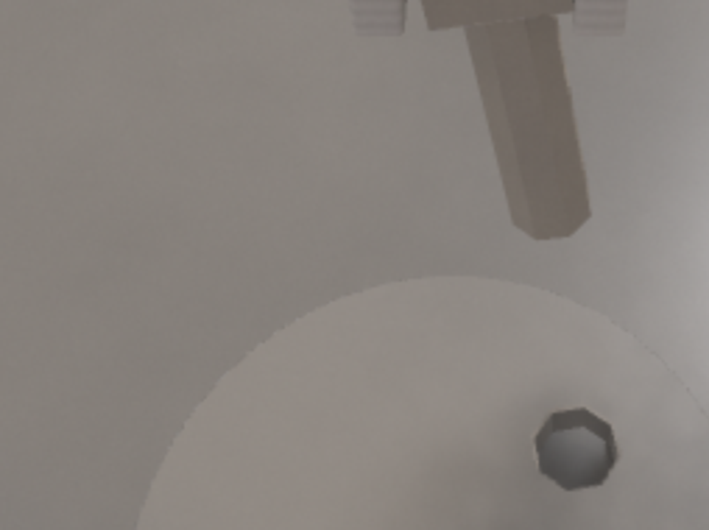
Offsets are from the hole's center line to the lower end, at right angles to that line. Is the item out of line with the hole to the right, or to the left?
left
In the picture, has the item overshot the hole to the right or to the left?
It has overshot to the left.
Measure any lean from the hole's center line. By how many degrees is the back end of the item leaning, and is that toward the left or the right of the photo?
7.4°, toward the left.
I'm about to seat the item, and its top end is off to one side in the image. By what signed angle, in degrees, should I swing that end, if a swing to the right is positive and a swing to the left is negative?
7.4°
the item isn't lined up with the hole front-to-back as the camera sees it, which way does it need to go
forward, toward the camera
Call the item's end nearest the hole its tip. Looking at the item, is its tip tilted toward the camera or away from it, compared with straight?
toward
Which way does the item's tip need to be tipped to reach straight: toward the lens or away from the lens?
Away from the lens, by 3.7°.
